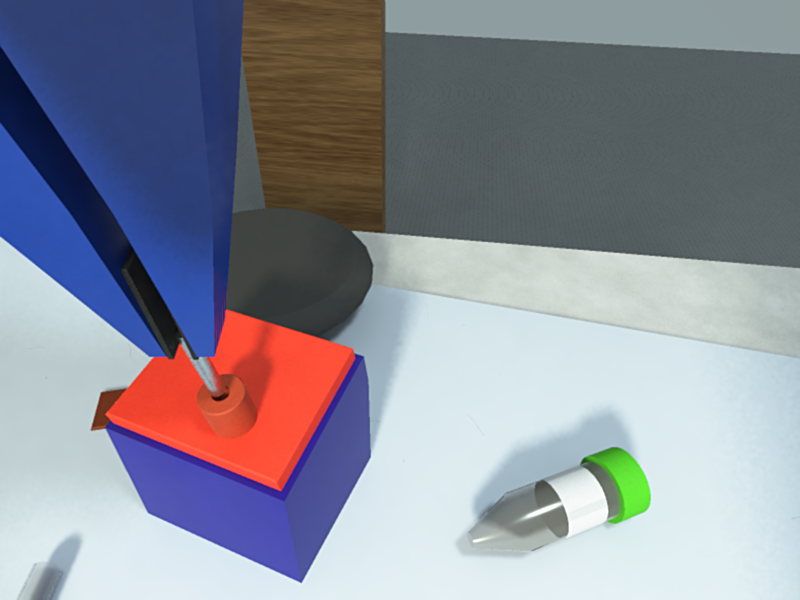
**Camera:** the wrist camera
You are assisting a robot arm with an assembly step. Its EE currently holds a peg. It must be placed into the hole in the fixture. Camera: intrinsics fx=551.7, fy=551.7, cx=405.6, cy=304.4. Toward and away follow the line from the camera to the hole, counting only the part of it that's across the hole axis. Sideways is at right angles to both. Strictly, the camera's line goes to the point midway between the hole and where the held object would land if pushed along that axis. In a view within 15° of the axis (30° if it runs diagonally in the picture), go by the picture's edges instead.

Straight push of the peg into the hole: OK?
Yes. It's lined up and straight, so push it straight in.

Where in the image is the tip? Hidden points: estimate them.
(217,389)

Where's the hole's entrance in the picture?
(220,393)

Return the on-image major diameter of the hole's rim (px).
20

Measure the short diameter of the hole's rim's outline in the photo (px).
15

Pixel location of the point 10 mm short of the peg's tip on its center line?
(206,370)

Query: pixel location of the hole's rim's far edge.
(216,387)

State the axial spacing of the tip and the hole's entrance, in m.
0.0023

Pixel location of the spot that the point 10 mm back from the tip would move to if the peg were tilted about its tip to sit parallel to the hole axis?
(206,370)

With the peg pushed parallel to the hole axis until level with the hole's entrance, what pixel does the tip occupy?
(220,394)

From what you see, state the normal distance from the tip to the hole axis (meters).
0.0003

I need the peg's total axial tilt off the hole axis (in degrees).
0
